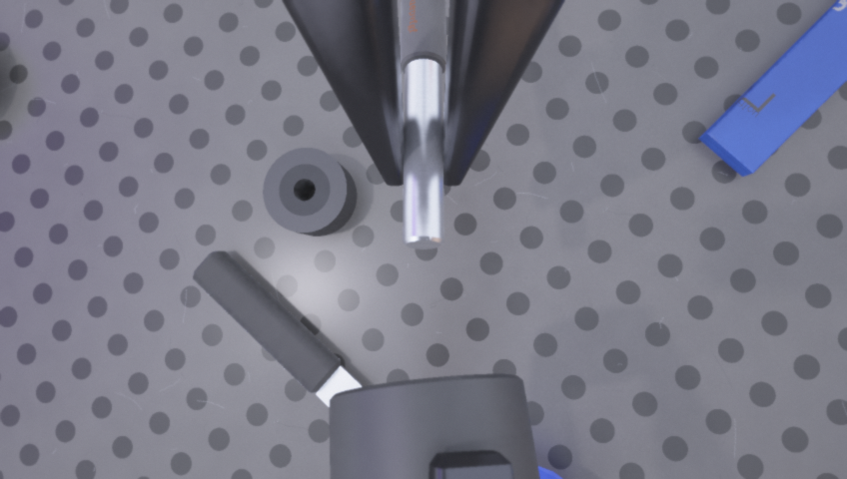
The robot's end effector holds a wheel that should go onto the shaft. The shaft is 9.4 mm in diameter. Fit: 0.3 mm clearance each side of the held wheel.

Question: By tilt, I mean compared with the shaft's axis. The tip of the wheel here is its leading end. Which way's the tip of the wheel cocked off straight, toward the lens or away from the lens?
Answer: Away

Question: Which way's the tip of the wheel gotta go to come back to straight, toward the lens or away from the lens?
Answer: Toward

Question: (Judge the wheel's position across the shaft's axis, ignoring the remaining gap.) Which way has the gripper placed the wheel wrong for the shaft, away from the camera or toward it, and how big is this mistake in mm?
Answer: Toward the camera, 2.3 mm.

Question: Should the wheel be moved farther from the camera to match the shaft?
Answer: Yes

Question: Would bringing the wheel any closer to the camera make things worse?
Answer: Yes

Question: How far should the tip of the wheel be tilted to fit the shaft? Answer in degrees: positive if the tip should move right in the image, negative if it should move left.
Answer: +5°

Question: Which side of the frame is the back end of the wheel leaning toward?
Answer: Right

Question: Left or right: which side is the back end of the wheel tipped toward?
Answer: Right
